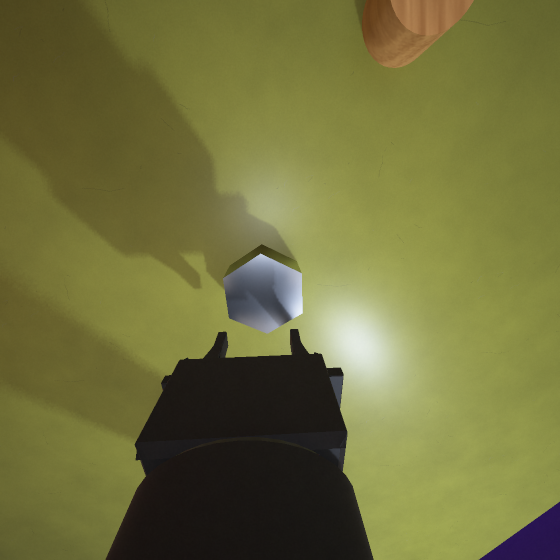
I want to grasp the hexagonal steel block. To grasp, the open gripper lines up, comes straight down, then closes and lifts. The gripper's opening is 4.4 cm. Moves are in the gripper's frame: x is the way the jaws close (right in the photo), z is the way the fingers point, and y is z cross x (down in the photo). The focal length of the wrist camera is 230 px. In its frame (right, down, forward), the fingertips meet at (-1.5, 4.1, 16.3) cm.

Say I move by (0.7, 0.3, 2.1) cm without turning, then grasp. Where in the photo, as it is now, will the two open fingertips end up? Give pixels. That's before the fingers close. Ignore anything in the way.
(241, 325) and (296, 323)

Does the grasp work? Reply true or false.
false
